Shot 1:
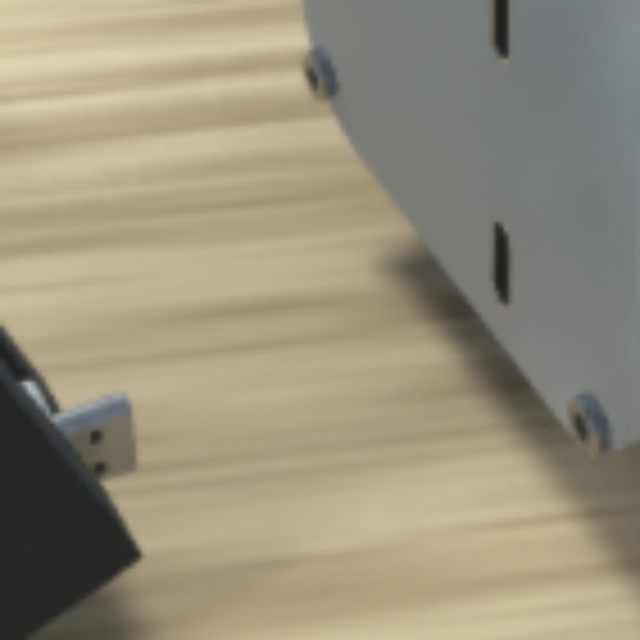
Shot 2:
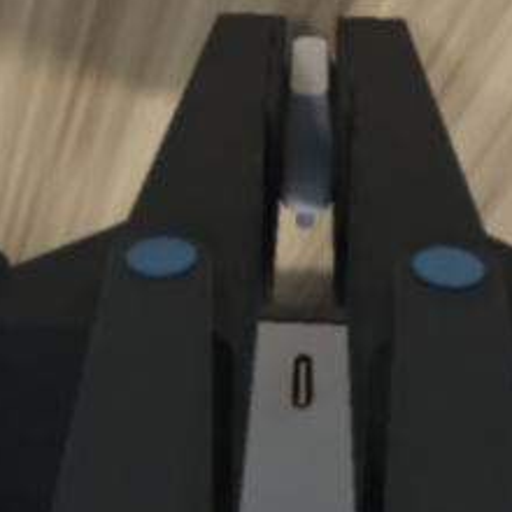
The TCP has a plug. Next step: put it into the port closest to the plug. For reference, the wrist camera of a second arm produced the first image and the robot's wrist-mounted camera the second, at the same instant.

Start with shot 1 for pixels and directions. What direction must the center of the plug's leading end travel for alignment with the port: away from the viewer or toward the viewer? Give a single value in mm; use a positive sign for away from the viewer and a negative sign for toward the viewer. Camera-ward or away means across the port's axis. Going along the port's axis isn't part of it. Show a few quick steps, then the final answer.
Shot 1: tip at (130, 430), port at (501, 264)
Shot 2: tip at (305, 205), port at (302, 380)
Let g be the gap along the axis, d the offset away from shot 1's camera, and s the offset downward in shot 1
s ≈ 3.0 mm
In shot 1 it looks 33.8 mm out along the axis: 0.94 g + 0.34 d = 33.8
In shot 2 it looks -0.2 mm across the axis (right is positive): 0.71 d - 0.71 s = -0.2
Solving: g = 35.0 mm, d = 2.7 mm
So: -2.7

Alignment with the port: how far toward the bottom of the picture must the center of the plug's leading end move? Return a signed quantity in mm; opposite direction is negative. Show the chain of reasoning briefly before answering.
Tip at (130, 430), port at (501, 264)
Gap along the axis ≈ 35.0 mm
Pushed straight in, it lands at (503, 299)
Its miss has a component of 34.0 px toward the bottom of the picture
Scale that way ≈ 11.41 px/mm
Offset = 34.0 / 11.41 = 3.0 mm
So: -3.0

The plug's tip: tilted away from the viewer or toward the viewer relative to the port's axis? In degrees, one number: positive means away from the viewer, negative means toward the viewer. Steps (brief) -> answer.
If it were straight, the plug would be seen about 78° from end-on
It's seen about 78° from end-on
Its tail end leans 78 - 78 = 0°
So: 0

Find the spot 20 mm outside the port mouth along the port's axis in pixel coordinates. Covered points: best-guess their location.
(292, 336)

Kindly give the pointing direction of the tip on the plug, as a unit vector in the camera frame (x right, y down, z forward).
[0.88, -0.27, 0.39]

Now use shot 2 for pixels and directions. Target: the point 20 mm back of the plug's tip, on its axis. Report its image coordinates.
(308, 95)

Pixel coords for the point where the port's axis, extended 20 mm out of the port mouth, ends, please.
(304, 299)

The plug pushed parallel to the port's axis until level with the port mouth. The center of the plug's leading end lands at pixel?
(301, 356)
